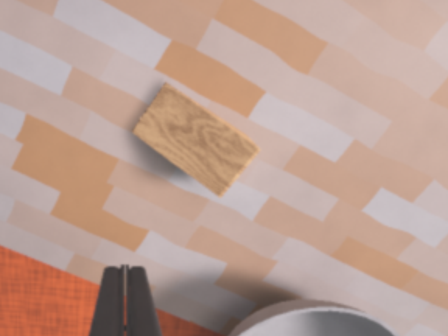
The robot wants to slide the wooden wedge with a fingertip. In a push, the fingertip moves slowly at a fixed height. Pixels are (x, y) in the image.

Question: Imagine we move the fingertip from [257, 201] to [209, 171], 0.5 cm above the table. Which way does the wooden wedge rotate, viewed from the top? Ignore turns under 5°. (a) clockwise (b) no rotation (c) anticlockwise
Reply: a
